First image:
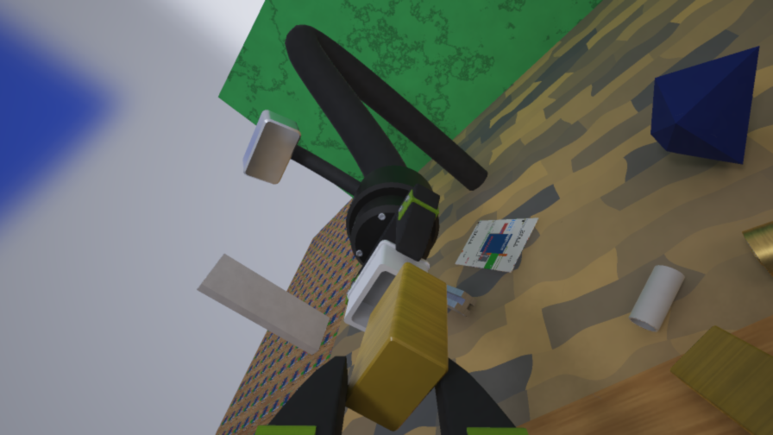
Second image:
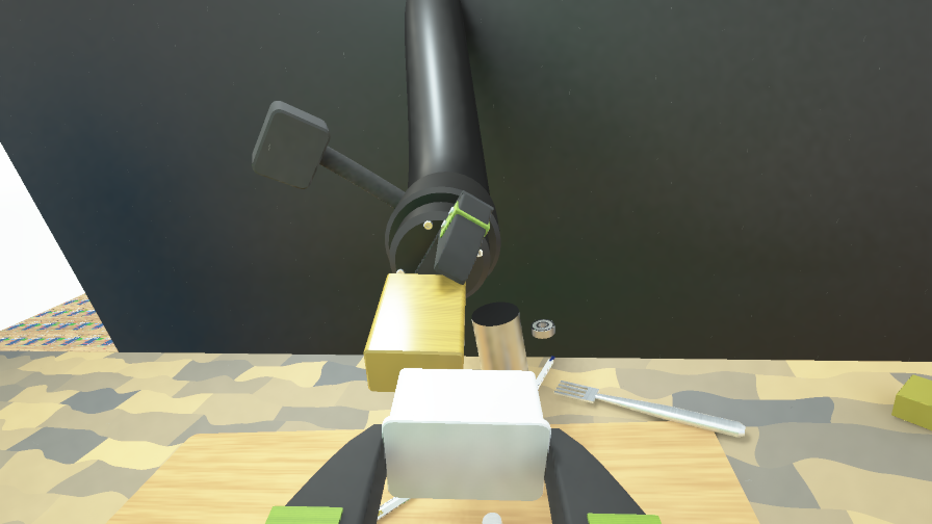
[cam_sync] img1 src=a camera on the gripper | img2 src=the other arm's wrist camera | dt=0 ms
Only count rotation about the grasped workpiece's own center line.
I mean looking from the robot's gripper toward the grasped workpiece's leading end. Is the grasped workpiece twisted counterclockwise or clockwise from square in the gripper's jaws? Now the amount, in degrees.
clockwise, 29°
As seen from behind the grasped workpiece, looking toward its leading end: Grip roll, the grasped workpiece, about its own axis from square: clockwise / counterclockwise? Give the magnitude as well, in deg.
clockwise, 29°
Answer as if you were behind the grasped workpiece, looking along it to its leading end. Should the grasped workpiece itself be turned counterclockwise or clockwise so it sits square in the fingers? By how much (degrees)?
counterclockwise, 29°
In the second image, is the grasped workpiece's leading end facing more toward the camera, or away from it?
toward
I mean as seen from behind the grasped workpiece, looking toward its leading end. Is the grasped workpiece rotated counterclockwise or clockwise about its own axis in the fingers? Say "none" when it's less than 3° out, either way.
clockwise
